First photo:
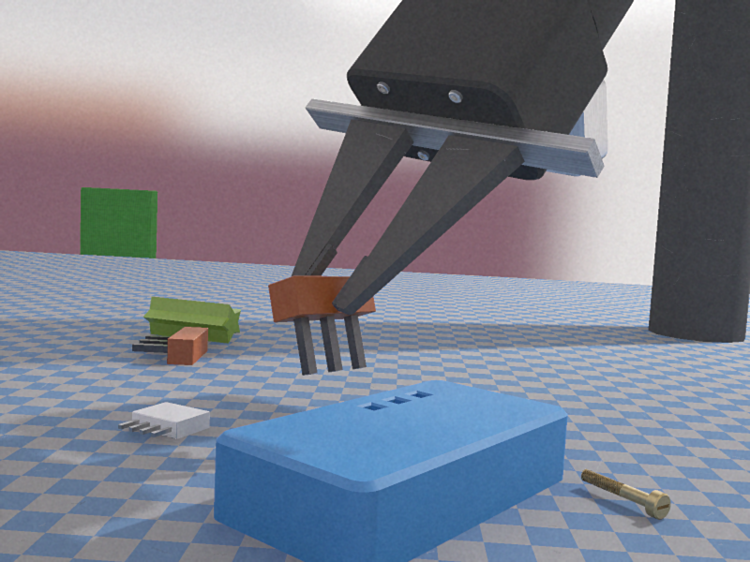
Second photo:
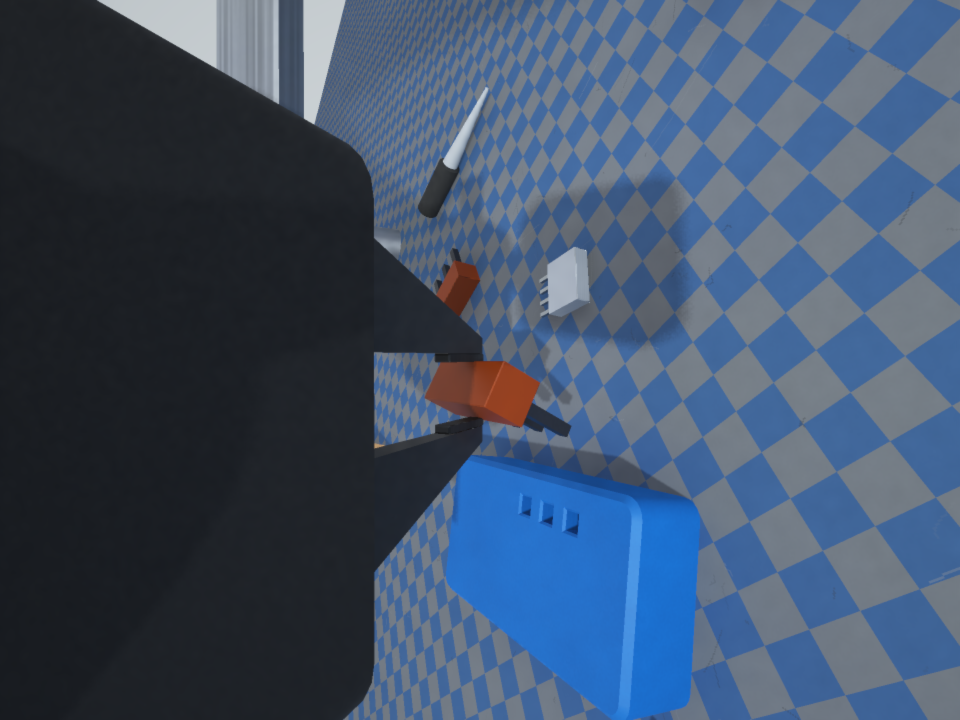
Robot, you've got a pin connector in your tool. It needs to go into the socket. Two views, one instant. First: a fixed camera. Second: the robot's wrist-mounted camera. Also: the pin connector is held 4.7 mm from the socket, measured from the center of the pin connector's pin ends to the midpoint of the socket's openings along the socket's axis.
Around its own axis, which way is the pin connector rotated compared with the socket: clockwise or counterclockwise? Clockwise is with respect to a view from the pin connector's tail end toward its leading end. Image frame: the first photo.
Clockwise
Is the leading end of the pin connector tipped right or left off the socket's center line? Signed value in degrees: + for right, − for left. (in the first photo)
13
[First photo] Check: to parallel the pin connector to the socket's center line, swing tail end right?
Yes
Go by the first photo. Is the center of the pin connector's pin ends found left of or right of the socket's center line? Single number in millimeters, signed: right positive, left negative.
-20.6
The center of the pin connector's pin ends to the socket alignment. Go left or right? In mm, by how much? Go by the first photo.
Right, 20.6 mm
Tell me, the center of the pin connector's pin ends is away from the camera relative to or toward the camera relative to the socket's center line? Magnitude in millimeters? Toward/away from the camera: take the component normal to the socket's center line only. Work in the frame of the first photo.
Away, 16.5 mm
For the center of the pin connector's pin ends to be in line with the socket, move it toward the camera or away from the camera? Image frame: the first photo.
Toward
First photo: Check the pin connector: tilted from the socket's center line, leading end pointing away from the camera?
No
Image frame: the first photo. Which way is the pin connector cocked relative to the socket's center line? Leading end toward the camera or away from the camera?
Toward
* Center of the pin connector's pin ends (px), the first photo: (335, 371)
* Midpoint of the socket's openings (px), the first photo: (396, 400)
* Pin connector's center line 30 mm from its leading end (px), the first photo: (321, 285)
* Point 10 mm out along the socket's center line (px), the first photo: (398, 369)
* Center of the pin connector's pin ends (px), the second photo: (540, 426)
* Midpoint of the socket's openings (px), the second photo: (546, 513)
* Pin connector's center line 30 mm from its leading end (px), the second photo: (465, 383)
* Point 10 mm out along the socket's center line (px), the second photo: (518, 513)
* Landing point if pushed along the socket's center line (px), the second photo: (552, 427)
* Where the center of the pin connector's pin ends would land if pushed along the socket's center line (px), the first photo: (334, 384)
